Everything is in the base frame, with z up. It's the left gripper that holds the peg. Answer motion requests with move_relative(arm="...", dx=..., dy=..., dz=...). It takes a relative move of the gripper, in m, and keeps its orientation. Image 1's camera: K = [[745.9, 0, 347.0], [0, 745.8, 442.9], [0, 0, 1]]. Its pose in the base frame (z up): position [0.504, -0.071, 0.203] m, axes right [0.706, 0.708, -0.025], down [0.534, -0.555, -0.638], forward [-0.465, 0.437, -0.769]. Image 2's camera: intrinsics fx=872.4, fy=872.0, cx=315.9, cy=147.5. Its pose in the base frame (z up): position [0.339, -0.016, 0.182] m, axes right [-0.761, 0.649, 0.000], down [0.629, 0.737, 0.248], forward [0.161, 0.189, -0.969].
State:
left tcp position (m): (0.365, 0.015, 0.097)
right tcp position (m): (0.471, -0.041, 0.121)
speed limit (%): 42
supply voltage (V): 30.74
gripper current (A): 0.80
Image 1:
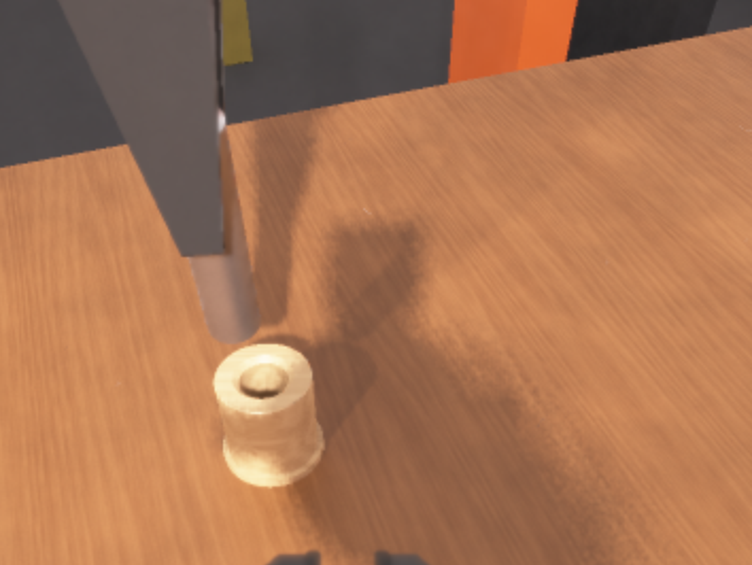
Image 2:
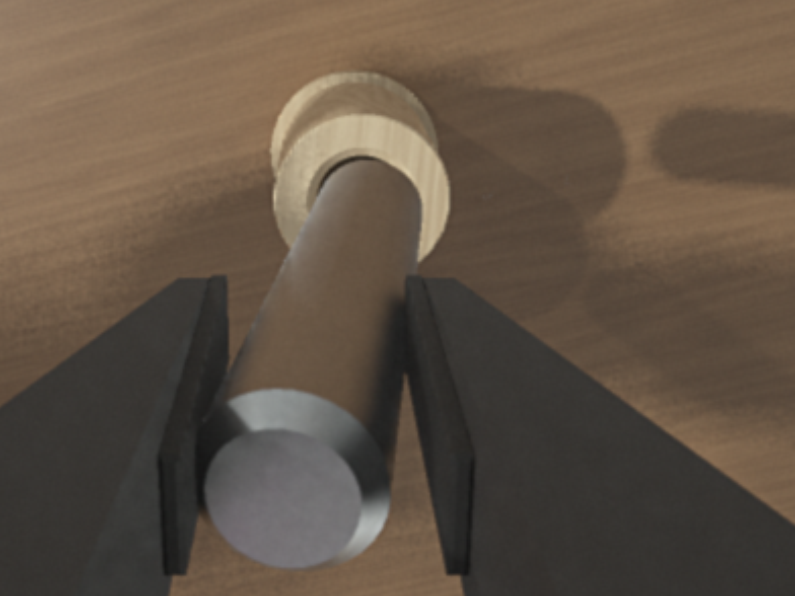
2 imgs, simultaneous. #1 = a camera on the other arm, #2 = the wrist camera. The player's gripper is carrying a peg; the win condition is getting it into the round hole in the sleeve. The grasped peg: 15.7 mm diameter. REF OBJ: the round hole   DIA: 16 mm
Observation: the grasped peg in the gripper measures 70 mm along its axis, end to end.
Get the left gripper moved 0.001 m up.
move_relative(arm="left", dx=0.000, dy=0.000, dz=0.001)
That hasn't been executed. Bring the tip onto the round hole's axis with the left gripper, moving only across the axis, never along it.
move_relative(arm="left", dx=0.004, dy=0.004, dz=0.000)
